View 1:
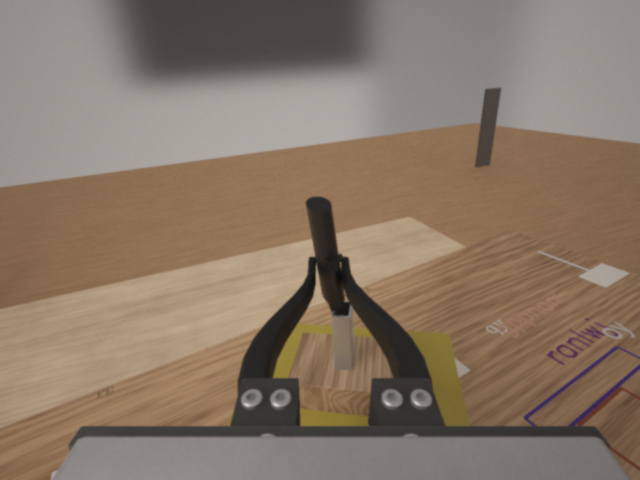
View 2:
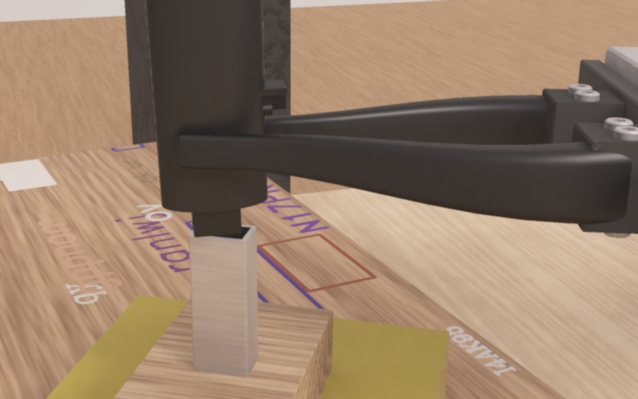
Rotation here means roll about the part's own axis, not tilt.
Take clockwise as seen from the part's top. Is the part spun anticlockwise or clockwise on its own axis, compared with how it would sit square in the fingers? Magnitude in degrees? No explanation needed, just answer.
13.0 deg anticlockwise
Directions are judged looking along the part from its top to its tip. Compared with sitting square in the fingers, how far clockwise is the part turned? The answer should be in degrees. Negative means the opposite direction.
-13.0
